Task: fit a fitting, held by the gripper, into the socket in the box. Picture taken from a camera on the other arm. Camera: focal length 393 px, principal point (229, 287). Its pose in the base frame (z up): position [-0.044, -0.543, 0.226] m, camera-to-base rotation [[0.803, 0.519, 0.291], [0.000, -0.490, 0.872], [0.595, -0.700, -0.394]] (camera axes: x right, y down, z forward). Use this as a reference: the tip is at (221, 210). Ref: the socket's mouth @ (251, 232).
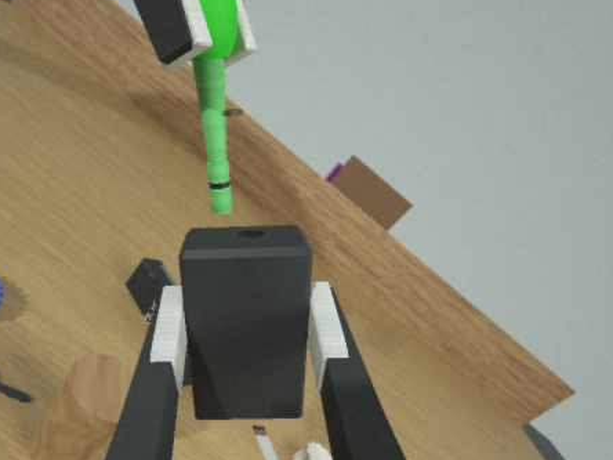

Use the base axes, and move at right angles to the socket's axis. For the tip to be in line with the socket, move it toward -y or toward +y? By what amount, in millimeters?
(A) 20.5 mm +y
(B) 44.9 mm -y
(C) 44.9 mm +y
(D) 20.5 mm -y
D
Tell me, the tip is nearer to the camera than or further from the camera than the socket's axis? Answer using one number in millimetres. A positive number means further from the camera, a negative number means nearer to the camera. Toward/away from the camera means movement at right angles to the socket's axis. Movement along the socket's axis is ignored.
20.5
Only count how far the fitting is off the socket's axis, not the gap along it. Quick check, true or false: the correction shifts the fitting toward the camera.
True
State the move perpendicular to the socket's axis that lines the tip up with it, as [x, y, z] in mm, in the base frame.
[5.8, -20.5, 5.8]
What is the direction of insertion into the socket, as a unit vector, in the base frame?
[0.62, -0.04, -0.78]
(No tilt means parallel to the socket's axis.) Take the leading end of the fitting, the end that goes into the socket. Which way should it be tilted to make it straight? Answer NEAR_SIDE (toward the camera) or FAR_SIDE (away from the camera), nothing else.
NEAR_SIDE
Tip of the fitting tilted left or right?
Right
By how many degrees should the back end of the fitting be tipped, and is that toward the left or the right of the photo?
2°, toward the right.
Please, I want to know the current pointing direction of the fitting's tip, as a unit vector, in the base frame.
[0.66, 0.00, -0.75]
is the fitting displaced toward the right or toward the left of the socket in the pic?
toward the left
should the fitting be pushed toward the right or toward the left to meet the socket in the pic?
toward the right
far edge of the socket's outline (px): (250, 228)
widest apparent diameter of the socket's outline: 26 px
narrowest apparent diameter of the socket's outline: 9 px
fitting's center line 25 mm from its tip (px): (214, 124)
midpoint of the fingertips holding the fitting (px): (212, 59)
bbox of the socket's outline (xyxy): [238, 228, 264, 237]
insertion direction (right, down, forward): [0.04, 0.89, 0.45]
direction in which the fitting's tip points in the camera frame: [0.08, 0.87, 0.49]
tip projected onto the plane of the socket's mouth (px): (221, 212)
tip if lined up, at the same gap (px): (251, 231)
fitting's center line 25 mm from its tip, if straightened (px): (217, 123)
